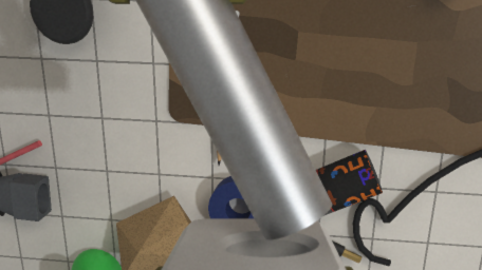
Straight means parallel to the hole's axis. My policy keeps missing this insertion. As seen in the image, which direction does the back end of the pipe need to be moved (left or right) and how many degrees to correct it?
Right, 27 degrees
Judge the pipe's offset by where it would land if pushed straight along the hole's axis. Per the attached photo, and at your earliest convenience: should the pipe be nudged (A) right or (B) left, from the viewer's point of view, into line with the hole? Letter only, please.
B
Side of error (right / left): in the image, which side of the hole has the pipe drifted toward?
Right
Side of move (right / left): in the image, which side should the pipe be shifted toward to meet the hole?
Left
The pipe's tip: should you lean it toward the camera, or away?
toward
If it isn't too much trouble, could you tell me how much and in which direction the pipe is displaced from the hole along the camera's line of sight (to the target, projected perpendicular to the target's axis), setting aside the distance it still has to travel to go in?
1.8 mm away from the camera
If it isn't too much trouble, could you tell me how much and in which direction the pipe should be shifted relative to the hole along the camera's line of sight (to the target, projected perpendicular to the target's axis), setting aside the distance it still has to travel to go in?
1.8 mm toward the camera
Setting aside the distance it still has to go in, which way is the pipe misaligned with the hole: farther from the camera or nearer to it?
Farther
